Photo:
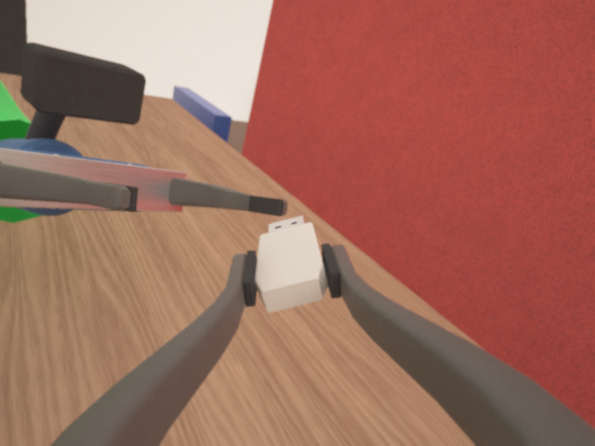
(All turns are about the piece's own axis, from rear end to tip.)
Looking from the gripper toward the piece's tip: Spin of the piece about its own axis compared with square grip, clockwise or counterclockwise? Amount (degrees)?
Counterclockwise, 10°
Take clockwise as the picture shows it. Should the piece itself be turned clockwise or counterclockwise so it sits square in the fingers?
Clockwise
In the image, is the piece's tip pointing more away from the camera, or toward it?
Away
